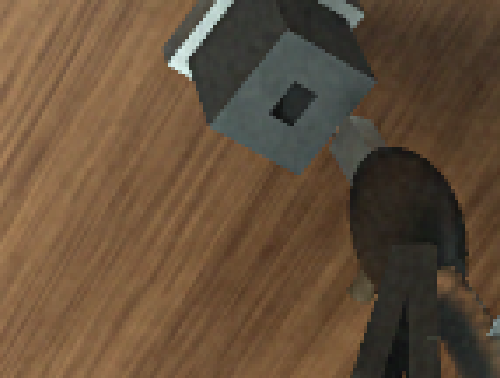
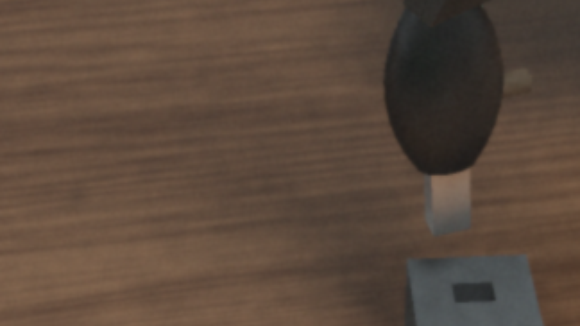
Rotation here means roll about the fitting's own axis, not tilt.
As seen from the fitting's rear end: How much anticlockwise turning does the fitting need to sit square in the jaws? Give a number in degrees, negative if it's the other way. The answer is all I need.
26
